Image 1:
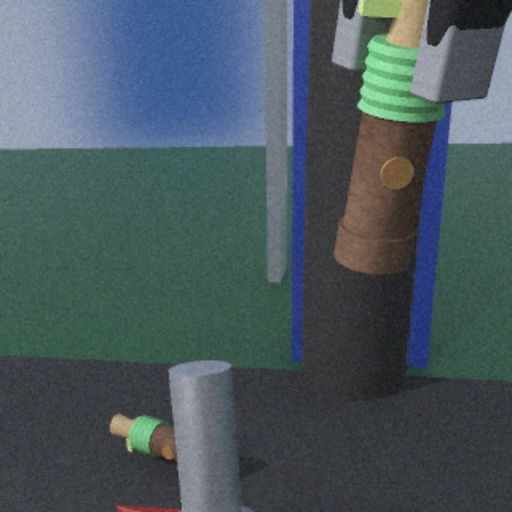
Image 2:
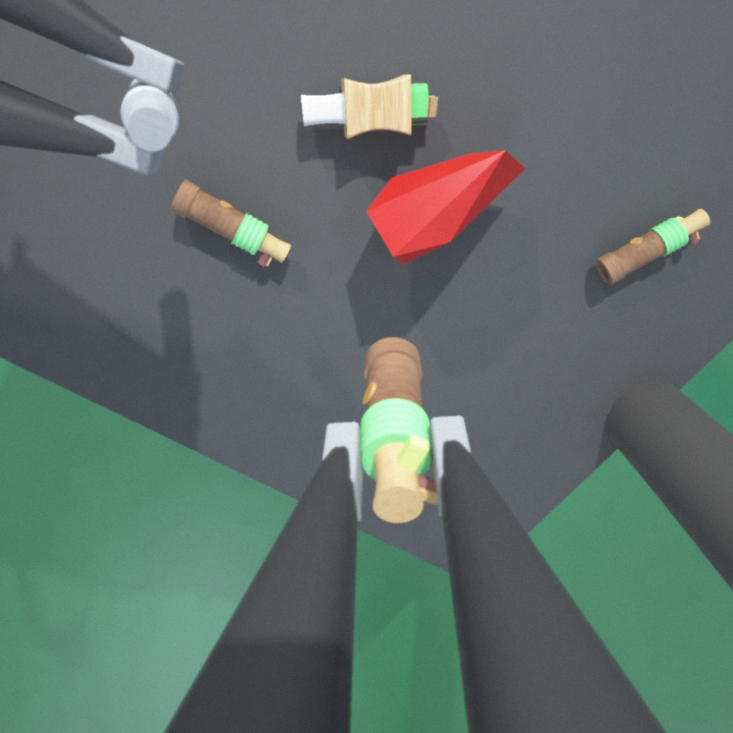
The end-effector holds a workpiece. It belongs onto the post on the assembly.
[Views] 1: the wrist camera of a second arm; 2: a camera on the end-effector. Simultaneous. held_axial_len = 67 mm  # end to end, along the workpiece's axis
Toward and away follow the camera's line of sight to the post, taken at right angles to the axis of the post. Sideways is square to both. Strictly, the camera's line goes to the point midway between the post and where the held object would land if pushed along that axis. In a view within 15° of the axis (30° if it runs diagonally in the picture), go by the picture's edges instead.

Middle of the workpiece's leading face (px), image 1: (371, 259)
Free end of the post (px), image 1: (199, 368)
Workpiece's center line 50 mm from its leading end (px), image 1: (413, 48)
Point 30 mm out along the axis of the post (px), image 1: (183, 172)
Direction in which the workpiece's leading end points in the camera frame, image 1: [-0.05, 0.81, 0.59]
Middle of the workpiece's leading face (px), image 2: (392, 361)
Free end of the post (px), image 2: (149, 129)
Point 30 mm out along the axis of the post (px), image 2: (149, 150)
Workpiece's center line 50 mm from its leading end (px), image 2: (396, 457)
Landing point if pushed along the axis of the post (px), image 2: (389, 356)
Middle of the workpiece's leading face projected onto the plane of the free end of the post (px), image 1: (371, 272)
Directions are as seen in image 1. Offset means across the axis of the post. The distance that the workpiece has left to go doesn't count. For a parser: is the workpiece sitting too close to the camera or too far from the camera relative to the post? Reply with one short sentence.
It is too far from the camera.
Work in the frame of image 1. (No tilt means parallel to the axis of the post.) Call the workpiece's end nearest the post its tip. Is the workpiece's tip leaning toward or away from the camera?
It's leaning away from the camera.
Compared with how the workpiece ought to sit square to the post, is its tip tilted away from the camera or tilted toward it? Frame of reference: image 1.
Away from the camera
